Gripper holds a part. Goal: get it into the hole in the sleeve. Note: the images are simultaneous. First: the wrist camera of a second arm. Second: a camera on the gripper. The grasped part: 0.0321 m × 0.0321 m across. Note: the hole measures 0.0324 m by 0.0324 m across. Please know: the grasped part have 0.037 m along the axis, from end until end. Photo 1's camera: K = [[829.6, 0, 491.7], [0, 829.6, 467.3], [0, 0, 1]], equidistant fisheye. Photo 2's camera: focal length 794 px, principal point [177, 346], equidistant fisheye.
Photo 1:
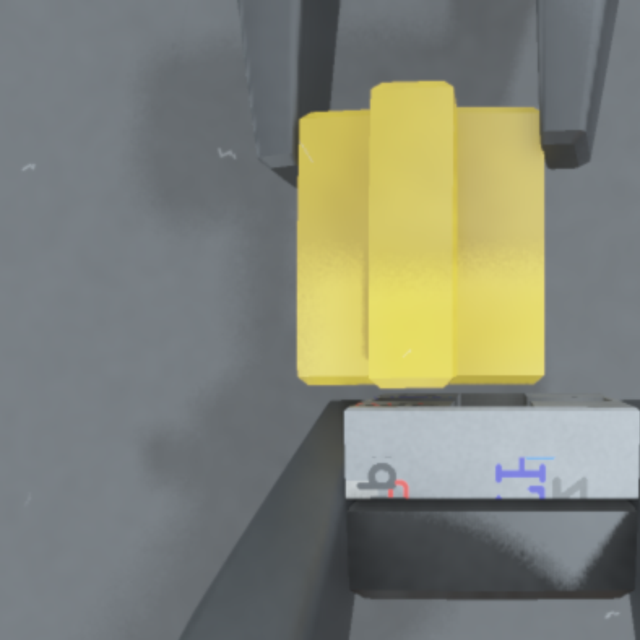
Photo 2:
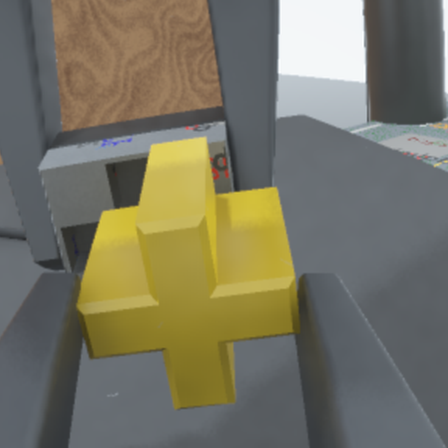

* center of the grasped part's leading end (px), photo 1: [422, 382]
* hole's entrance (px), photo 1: [492, 398]
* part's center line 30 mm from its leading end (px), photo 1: [422, 163]
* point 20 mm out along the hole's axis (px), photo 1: [492, 254]
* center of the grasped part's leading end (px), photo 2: [193, 220]
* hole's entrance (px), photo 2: [147, 238]
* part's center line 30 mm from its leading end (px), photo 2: [189, 299]
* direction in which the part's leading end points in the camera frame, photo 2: [0.04, -0.54, 0.84]
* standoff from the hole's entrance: 2 mm
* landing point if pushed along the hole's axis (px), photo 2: [193, 215]
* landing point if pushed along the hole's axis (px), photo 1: [422, 400]
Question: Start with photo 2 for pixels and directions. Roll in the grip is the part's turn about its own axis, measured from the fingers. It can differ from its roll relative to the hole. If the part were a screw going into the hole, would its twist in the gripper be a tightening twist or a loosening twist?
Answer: It would be a loosening twist of 9 degrees.
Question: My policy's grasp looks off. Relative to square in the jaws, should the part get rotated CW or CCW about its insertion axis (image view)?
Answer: CW
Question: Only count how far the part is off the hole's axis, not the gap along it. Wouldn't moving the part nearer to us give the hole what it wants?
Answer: No
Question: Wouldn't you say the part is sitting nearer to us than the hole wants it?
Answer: Yes
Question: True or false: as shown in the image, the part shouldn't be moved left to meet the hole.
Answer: False
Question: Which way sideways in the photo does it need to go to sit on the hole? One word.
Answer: left
